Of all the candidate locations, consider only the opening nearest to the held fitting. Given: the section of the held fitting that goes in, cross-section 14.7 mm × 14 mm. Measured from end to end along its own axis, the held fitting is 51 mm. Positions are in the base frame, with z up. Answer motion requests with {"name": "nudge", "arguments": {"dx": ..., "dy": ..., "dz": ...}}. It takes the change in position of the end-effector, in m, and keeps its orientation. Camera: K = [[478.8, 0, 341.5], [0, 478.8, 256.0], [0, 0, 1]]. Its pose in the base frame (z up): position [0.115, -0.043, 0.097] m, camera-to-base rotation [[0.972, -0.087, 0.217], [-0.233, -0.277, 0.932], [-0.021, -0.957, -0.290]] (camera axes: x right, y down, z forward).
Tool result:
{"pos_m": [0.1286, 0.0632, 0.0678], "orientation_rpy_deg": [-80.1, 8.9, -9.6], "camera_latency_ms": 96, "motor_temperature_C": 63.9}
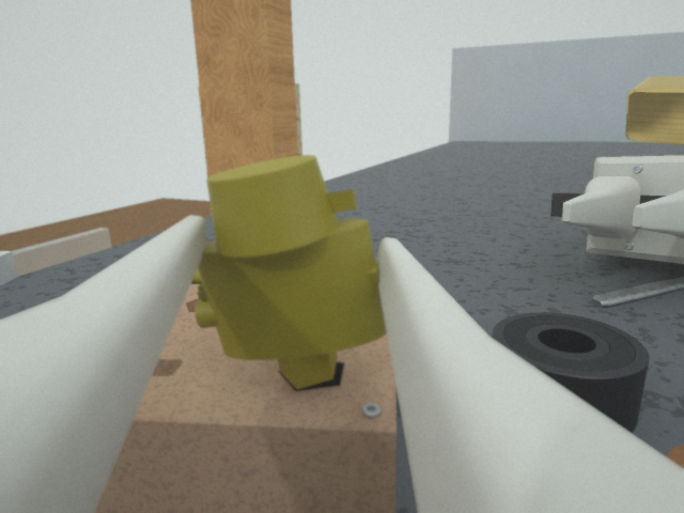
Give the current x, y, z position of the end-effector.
[0.1286, 0.0632, 0.0678]

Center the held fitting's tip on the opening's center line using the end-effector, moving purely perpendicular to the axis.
{"name": "nudge", "arguments": {"dx": 0.0014, "dy": 0.0053, "dz": 0.0000}}
